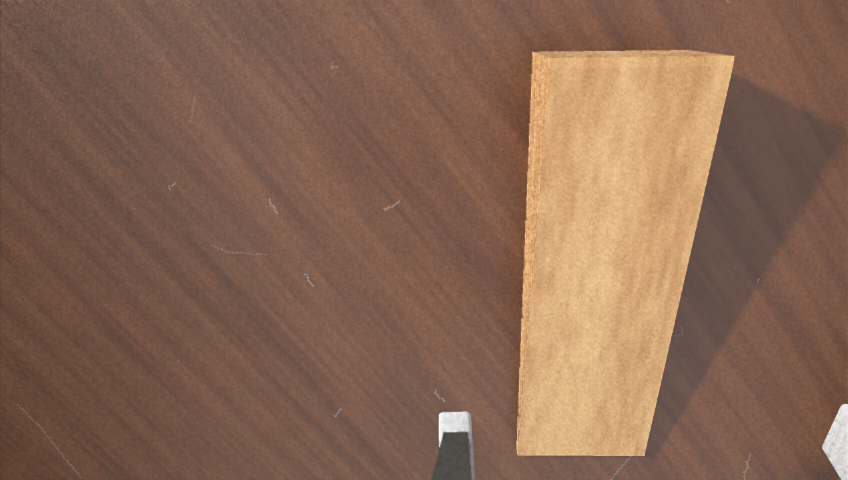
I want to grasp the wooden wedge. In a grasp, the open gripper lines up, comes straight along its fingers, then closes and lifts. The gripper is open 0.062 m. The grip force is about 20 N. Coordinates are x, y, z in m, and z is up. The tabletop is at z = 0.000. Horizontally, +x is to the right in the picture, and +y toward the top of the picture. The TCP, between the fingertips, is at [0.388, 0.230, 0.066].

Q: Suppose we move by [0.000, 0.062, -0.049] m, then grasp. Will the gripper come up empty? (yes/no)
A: no

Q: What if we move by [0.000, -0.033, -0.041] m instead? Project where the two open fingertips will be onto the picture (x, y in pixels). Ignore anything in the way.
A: [459, 446] and [708, 441]

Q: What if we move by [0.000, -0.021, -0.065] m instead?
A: [457, 354] and [679, 349]

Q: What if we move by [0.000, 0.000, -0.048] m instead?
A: [461, 314] and [716, 307]

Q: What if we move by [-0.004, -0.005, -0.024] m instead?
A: [446, 386] and [741, 380]

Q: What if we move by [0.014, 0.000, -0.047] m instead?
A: [520, 316] and [778, 309]
